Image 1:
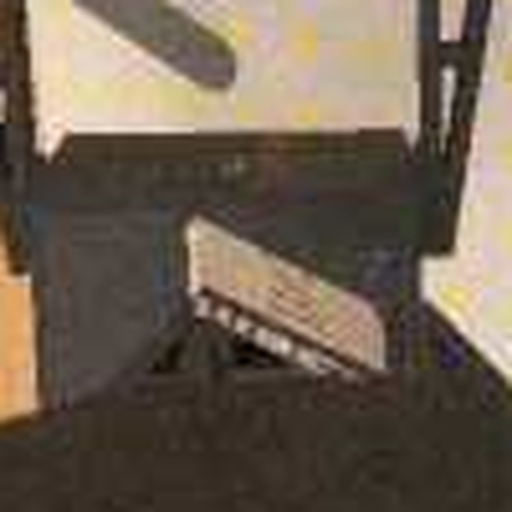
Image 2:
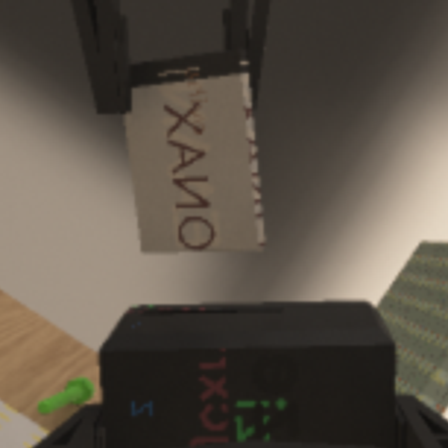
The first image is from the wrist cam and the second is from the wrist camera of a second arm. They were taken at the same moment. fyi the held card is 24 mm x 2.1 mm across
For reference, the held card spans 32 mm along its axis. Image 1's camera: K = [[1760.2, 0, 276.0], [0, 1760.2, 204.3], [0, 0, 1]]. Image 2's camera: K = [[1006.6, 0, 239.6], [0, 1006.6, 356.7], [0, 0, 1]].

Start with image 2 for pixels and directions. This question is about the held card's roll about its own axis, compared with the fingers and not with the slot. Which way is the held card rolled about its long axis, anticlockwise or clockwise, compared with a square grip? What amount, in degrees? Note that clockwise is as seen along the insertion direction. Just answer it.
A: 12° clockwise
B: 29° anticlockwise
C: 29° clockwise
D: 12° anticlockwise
C

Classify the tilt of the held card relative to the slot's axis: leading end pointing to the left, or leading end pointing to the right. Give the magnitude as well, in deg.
right, 4°

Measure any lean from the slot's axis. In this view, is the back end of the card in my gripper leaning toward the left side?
Yes

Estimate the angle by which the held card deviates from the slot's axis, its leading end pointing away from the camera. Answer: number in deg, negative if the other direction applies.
0

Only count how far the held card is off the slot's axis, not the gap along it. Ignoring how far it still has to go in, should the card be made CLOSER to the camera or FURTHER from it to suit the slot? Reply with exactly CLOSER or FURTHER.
FURTHER

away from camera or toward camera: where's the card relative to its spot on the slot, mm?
toward camera, 15 mm

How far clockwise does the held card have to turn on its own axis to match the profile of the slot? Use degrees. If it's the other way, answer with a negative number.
-29

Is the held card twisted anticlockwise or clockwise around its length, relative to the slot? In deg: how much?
clockwise, 29°
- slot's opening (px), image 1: (280, 352)
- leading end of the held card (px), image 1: (281, 268)
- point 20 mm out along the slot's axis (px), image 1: (279, 406)
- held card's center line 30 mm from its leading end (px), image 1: (300, 348)
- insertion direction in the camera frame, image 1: [0.01, -0.24, 0.97]
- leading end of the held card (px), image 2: (201, 251)
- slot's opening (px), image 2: (211, 310)
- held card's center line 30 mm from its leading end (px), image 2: (180, 69)
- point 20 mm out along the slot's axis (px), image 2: (207, 203)
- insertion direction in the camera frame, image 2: [0.03, 0.97, 0.24]
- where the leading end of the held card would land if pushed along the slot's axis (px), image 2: (204, 327)
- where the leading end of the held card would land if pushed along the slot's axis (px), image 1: (282, 239)
